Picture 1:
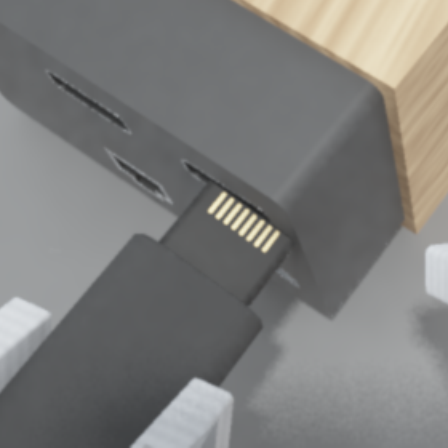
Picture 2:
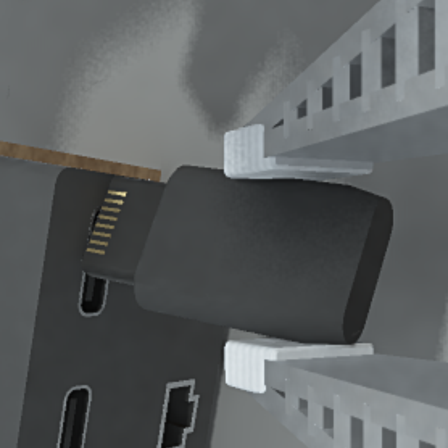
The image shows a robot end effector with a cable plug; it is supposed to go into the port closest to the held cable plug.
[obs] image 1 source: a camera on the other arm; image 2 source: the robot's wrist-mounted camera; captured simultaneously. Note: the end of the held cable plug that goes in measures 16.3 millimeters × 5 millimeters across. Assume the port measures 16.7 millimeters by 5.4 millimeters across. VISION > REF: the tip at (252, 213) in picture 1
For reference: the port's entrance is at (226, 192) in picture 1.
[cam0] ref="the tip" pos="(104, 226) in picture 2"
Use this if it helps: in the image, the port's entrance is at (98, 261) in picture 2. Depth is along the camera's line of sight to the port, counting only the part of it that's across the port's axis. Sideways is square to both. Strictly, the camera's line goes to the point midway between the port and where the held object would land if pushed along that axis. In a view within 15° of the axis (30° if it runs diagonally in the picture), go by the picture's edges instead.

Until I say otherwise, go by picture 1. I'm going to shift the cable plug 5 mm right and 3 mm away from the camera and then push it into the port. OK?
No. That move goes the wrong way. Turn the cable plug 19 degrees counterclockwise, as seen from its tail end. Move the cable plug 5 mm left and 3 mm away from the camera. Then slide it straight in.
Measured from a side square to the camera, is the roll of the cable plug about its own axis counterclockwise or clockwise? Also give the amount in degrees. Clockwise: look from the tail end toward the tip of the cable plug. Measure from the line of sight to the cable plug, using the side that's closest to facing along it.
Counterclockwise, 4 degrees
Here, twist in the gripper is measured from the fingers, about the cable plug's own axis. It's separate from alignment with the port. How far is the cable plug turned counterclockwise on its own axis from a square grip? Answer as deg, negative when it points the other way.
-21
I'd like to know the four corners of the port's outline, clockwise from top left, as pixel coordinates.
(181, 158), (265, 213), (272, 227), (190, 173)
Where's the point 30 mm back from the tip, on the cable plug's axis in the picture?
(116, 385)
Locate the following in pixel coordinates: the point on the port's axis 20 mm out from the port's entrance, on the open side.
(136, 298)
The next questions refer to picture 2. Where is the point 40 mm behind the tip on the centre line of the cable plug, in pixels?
(329, 264)
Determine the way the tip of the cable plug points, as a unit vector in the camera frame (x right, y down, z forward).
[-0.87, -0.16, 0.47]
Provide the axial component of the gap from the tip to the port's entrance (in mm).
1 mm
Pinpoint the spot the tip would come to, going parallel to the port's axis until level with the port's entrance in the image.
(101, 225)
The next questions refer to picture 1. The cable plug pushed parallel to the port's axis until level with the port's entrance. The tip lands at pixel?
(255, 210)
